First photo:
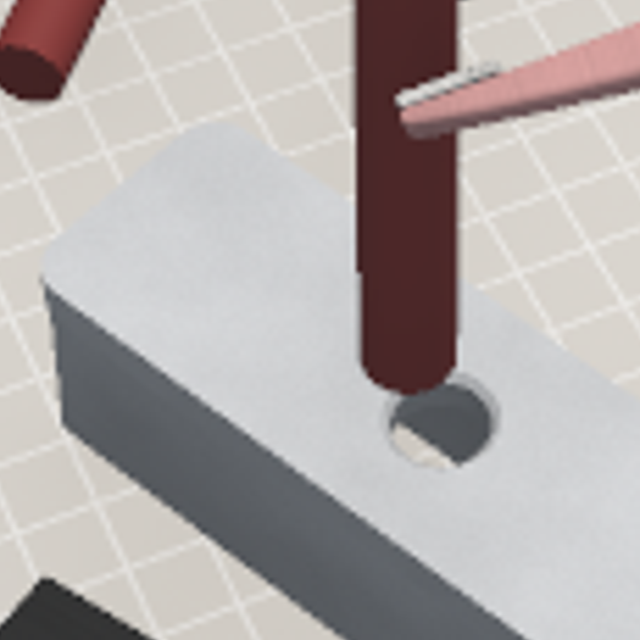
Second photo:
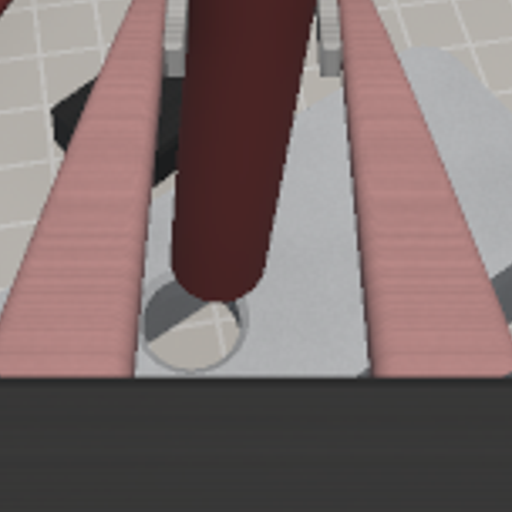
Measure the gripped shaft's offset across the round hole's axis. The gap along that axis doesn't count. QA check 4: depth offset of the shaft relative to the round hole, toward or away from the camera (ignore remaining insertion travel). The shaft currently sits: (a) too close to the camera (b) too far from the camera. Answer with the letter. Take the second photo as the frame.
b
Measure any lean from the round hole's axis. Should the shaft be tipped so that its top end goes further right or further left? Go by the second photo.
left
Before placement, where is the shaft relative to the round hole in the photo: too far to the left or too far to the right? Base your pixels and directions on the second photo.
It's too far to the right.
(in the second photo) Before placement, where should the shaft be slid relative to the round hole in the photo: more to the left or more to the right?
It should be slid more to the left.
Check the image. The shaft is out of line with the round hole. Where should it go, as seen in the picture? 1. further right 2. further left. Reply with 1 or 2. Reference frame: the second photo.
2
